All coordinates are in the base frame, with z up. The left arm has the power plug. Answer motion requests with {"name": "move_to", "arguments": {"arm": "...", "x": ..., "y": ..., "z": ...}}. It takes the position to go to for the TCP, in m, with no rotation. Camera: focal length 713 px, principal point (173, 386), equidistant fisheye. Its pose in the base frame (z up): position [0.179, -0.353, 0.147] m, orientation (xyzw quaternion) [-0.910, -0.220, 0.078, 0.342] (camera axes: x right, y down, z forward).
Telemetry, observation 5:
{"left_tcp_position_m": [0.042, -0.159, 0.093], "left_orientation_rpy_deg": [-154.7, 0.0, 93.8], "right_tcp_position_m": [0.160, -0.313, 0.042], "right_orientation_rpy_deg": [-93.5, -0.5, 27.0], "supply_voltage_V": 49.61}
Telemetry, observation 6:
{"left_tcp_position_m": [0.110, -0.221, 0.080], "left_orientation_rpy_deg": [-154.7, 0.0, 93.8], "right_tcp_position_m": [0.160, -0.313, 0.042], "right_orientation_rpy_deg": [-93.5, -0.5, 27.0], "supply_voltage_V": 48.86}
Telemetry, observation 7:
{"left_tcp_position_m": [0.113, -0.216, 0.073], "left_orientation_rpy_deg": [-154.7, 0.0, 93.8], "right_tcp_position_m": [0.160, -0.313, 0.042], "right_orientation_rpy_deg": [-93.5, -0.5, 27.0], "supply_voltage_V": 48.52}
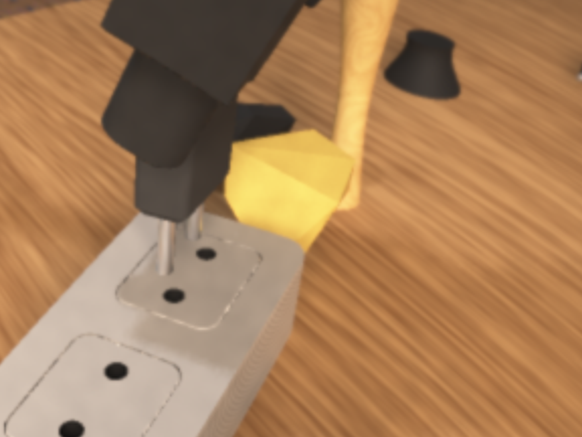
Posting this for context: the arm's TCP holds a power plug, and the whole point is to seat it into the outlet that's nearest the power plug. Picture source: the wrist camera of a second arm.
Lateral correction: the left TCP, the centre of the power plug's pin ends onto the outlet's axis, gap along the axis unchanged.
{"name": "move_to", "arguments": {"arm": "left", "x": 0.117, "y": -0.217, "z": 0.073}}
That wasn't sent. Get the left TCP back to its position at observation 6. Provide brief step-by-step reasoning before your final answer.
Now at [0.113, -0.216, 0.073]
Move by [-0.003, -0.005, 0.007]
x: 0.113 - 0.003 = 0.110
y: -0.216 - 0.005 = -0.221
z: 0.073 + 0.007 = 0.080
Final answer: {"name": "move_to", "arguments": {"arm": "left", "x": 0.110, "y": -0.221, "z": 0.080}}
